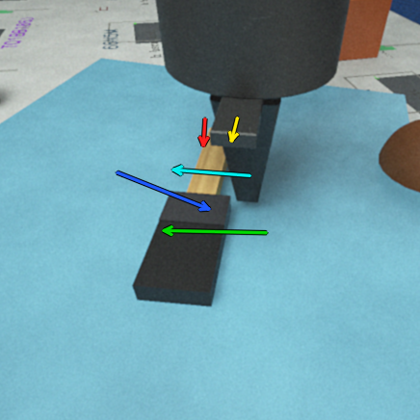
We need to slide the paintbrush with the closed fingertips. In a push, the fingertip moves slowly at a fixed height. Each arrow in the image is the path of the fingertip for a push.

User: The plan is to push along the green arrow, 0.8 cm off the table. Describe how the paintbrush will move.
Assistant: It slides, and turns clockwise by about 25° (seen from above).

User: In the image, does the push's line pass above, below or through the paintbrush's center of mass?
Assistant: Below it

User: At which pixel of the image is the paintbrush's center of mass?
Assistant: [200, 205]

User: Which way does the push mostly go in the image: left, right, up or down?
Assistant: left

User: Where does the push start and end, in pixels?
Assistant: From [266, 232] to [164, 230]
